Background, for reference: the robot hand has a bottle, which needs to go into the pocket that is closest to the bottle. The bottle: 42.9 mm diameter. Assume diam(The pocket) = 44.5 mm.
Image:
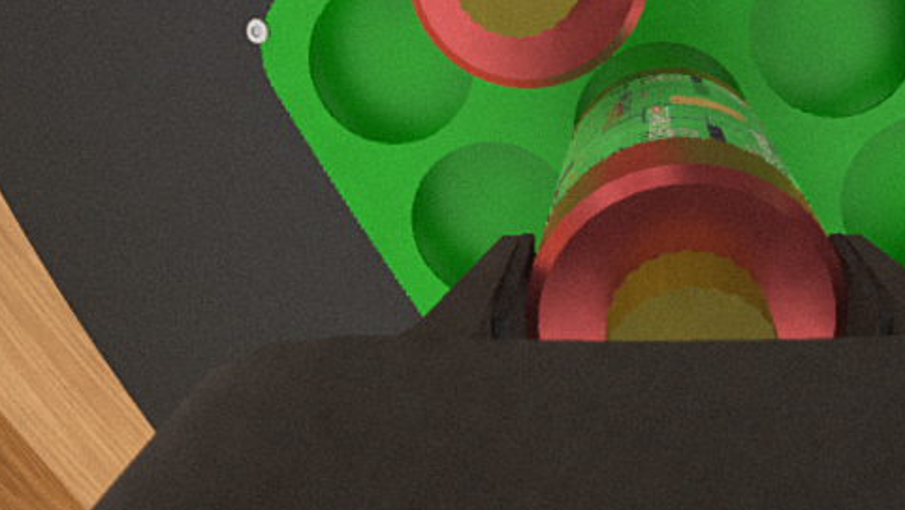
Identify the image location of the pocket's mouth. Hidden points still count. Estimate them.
(662, 129)

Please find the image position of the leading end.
(668, 163)

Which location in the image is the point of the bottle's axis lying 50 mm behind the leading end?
(677, 241)

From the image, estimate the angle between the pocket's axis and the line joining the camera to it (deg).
13°

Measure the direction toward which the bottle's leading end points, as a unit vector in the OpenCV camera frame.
[0.00, -0.25, 0.97]

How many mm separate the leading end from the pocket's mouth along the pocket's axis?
Can't tell exactly from nearly end-on: probably 17 to 41 mm. A side view would help.

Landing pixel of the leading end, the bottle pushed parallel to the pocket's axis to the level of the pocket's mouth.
(663, 129)

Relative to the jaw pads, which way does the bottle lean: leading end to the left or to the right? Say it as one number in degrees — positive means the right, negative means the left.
0

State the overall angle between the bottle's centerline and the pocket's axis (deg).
0°
